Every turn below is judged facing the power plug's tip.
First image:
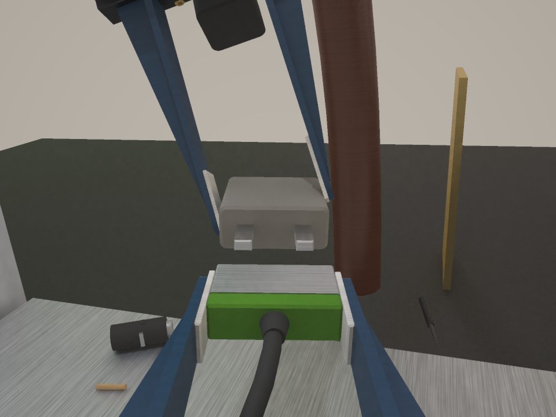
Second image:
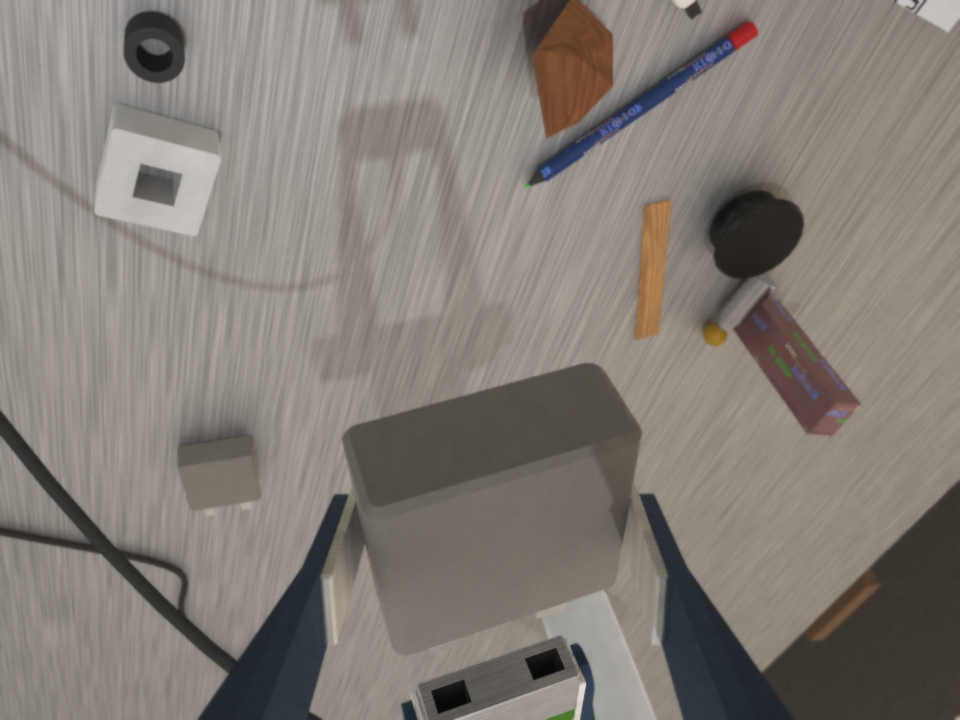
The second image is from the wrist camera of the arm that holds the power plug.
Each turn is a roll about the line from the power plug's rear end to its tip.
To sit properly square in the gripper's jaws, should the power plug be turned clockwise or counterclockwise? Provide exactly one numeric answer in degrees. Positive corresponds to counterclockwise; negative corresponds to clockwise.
19.6
